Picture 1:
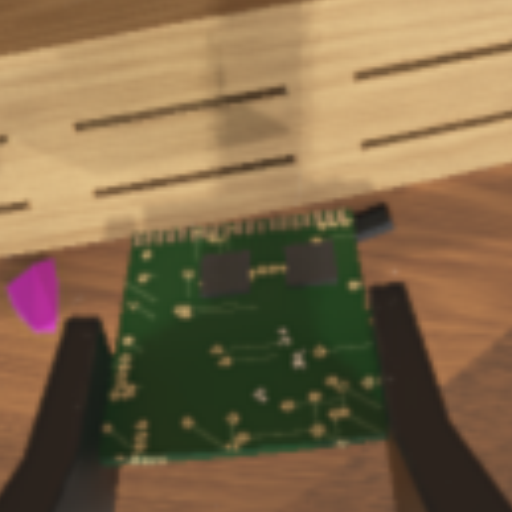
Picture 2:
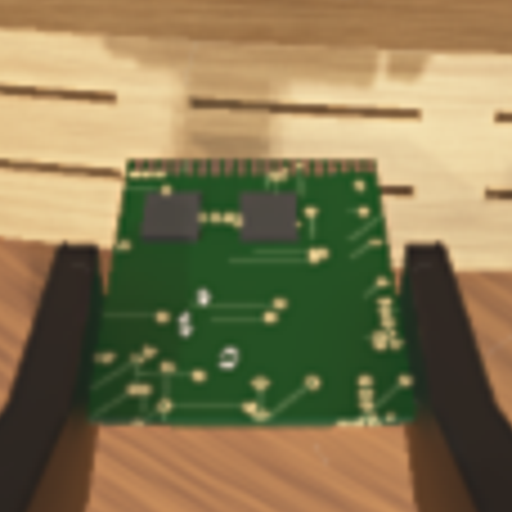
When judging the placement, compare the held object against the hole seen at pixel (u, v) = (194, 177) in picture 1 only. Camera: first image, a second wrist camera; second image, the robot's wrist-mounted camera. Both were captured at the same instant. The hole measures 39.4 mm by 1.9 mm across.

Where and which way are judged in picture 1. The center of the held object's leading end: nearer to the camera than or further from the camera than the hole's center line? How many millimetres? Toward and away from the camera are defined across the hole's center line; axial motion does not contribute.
Nearer, 0.6 mm
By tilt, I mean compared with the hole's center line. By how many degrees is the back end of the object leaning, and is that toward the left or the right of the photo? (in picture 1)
6.1°, toward the left.
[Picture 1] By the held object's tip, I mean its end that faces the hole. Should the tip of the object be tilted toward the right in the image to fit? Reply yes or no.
no
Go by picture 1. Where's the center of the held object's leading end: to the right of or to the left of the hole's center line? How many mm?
Right, 7.3 mm
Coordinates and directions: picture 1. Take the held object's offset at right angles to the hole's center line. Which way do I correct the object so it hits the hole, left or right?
left
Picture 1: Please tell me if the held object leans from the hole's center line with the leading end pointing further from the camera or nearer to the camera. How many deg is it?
Further, 3.7°
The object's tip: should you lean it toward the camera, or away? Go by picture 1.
toward
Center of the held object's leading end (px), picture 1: (241, 224)
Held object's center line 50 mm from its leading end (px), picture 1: (241, 440)
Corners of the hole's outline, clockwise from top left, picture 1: (93, 191), (295, 155), (296, 163), (95, 198)
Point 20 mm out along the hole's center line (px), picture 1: (203, 245)
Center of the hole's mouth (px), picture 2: (304, 110)
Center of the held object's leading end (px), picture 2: (251, 162)
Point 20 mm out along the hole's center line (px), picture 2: (296, 175)
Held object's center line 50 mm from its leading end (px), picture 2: (251, 409)
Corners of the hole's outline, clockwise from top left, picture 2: (189, 99), (420, 110), (419, 120), (189, 108)
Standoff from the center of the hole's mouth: 16.5 mm
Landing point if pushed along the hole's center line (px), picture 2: (261, 109)
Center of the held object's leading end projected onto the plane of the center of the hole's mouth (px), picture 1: (232, 169)
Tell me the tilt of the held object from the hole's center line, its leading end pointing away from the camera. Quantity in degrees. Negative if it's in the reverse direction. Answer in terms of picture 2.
-3.2
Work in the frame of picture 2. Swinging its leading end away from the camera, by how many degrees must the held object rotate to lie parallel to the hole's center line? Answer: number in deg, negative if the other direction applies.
3.2
